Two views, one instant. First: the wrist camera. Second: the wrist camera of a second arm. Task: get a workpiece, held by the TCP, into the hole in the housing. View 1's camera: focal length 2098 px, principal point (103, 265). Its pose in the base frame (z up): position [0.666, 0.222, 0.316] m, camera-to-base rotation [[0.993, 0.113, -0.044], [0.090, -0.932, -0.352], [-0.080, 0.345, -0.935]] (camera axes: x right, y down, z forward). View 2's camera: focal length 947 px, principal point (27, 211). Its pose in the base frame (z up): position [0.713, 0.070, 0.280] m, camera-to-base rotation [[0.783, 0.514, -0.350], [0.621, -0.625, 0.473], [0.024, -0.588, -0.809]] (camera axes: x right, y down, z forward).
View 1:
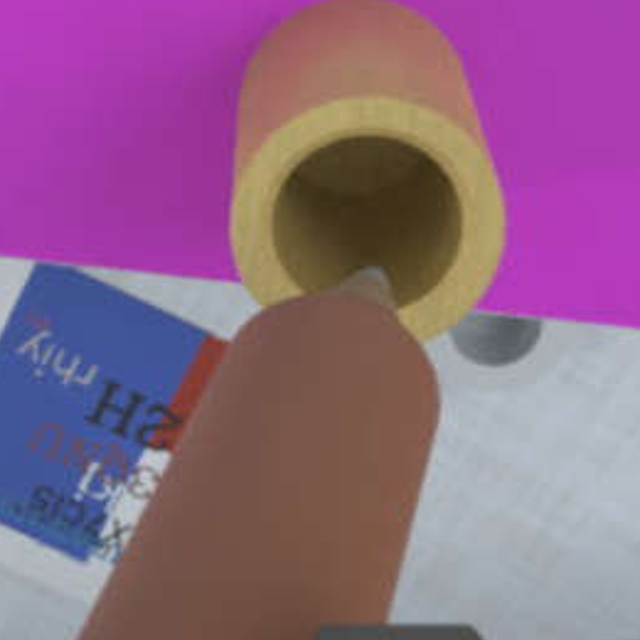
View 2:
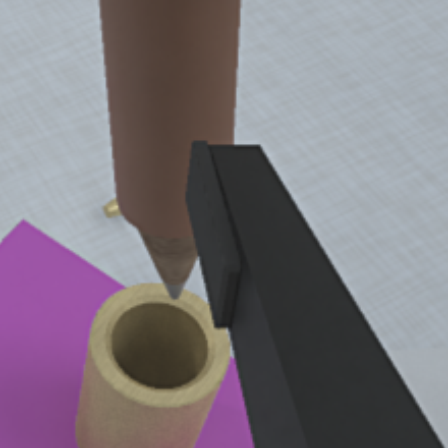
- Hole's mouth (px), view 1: (367, 230)
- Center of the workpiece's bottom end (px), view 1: (374, 275)
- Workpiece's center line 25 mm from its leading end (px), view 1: (332, 385)
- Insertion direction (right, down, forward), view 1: [0.08, -0.35, 0.94]
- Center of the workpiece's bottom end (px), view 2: (174, 295)
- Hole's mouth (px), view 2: (160, 341)
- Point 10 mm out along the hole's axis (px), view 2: (167, 315)
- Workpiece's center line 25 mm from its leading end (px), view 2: (173, 204)
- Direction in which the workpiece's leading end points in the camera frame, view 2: [0.13, 0.65, 0.75]
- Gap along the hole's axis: 16 mm
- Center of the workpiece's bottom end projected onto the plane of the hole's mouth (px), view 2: (162, 337)
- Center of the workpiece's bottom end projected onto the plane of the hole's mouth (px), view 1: (367, 220)
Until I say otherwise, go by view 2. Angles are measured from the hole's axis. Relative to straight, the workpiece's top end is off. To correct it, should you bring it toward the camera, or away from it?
toward
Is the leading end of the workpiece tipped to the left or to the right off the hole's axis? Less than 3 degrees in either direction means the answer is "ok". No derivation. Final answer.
Right
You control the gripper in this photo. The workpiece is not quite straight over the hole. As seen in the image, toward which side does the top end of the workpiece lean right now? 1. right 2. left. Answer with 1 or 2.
2
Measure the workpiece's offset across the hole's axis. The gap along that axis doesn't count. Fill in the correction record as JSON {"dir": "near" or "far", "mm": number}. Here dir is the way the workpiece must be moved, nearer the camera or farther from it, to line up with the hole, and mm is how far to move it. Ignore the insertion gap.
{"dir": "near", "mm": 1}
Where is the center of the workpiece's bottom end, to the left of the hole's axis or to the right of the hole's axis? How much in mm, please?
0 mm
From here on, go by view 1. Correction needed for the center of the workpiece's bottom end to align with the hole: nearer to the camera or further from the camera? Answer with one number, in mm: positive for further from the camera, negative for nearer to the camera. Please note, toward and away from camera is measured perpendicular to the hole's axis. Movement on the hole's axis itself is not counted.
1
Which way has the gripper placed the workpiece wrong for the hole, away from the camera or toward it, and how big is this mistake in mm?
Toward the camera, 1 mm.
